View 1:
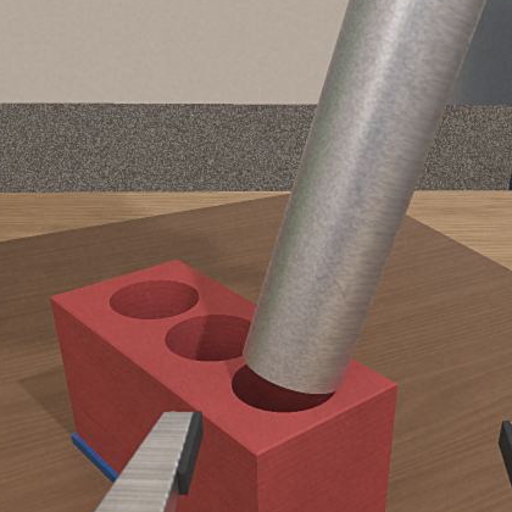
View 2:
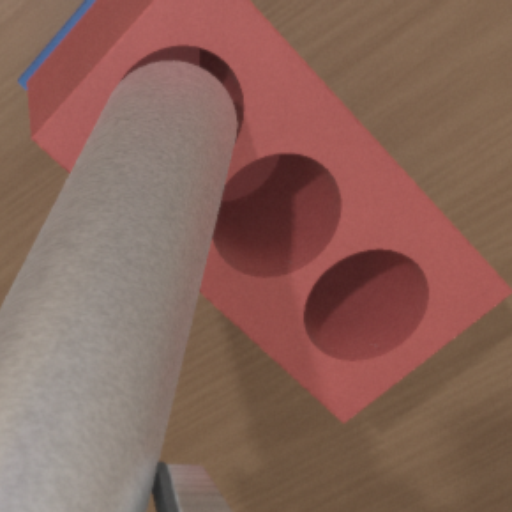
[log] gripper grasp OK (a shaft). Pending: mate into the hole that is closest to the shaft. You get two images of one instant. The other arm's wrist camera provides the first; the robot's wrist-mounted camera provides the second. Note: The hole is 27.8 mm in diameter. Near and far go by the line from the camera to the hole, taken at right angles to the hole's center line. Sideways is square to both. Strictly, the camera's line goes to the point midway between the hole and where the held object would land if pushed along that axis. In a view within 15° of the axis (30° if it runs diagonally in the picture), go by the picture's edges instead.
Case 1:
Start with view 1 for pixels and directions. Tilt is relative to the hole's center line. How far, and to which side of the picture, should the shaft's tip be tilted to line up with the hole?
17° to the right
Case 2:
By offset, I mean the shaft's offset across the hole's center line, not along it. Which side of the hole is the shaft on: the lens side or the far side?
the far side
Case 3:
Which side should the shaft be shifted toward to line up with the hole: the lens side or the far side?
the lens side
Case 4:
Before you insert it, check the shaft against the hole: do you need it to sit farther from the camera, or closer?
Closer
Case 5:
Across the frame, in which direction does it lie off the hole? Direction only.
right
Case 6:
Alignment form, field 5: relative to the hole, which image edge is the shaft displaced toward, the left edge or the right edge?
Right edge
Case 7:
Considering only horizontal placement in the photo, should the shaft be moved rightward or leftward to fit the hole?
It should be moved leftward.
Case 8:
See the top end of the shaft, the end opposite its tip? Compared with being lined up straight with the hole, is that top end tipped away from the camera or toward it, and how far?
Away from the camera, 6 degrees.
